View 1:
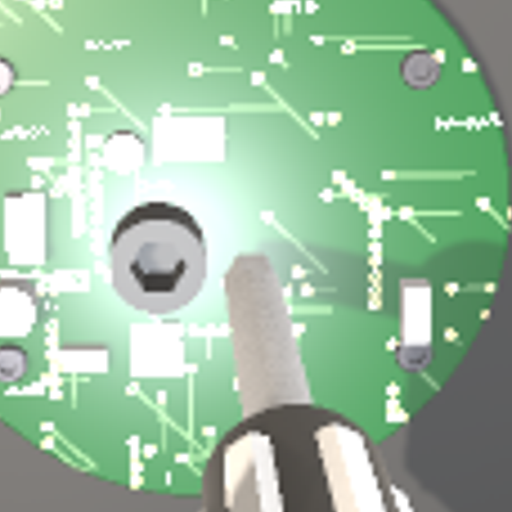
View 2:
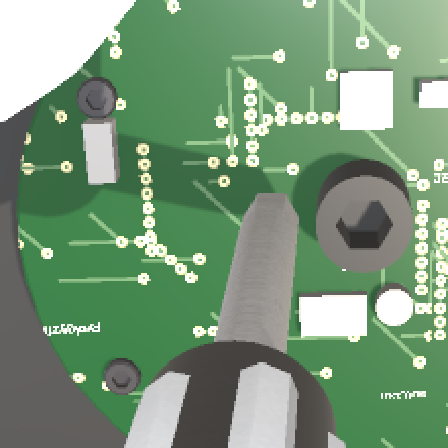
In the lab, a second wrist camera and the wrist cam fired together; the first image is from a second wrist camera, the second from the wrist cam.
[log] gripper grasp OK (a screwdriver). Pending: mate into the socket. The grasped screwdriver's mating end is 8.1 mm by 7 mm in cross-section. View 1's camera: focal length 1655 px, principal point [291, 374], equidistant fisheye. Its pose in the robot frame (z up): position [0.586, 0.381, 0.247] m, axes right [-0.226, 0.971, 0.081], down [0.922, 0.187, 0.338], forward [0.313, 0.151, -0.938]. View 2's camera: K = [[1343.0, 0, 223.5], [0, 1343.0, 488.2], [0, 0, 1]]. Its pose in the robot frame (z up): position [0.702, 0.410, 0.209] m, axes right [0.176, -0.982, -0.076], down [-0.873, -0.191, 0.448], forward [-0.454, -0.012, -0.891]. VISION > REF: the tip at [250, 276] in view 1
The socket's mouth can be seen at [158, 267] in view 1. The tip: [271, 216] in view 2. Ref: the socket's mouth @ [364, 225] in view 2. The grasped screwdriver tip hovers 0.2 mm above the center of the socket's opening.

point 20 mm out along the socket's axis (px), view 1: [158, 308]
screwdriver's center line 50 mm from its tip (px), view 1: [275, 397]
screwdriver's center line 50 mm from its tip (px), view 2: [251, 335]
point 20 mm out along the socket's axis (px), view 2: [367, 266]
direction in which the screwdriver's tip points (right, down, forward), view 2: [0.08, -0.45, 0.89]
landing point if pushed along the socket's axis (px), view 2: [271, 216]
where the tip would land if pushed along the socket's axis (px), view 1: [250, 276]

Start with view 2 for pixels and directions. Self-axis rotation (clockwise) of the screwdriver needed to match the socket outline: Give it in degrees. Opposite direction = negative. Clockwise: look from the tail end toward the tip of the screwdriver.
-3

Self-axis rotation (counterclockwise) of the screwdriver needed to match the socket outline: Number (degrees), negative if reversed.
3

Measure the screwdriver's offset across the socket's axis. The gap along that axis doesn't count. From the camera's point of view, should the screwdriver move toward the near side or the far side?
Toward the far side.

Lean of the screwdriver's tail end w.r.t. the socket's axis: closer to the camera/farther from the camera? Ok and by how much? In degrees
0°

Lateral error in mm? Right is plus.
-13 mm

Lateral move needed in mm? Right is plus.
13 mm
